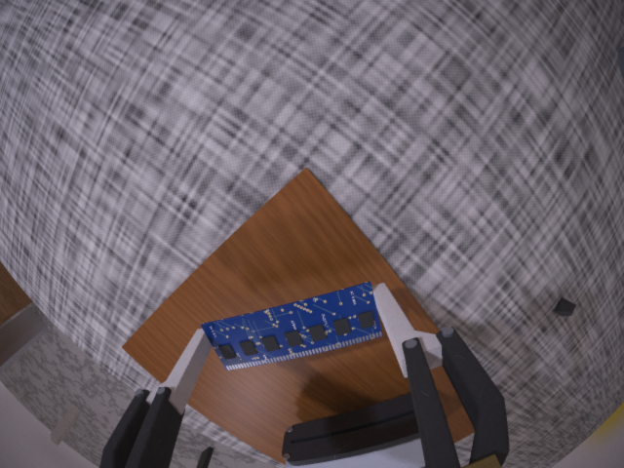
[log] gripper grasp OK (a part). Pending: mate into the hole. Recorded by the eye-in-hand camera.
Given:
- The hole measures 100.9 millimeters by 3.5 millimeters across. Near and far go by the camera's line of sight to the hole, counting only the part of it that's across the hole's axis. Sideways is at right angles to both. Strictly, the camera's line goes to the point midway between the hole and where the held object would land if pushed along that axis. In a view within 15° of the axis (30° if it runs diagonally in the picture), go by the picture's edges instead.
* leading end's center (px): x=300, y=356
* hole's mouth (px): x=349, y=430
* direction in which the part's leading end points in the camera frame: [0.29, 0.91, 0.28]
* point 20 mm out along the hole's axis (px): x=341, y=417
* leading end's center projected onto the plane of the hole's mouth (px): x=349, y=430
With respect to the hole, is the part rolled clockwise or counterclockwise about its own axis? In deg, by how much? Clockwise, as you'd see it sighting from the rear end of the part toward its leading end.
counterclockwise, 3°
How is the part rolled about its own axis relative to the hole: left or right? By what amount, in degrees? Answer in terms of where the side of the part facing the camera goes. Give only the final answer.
right, 3°
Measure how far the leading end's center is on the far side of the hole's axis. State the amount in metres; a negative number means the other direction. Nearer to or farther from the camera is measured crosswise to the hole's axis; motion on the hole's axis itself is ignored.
-0.001
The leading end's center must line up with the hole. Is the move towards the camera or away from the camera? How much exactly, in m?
away, 0.001 m
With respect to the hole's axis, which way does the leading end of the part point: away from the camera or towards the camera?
away
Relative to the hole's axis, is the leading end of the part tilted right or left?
left
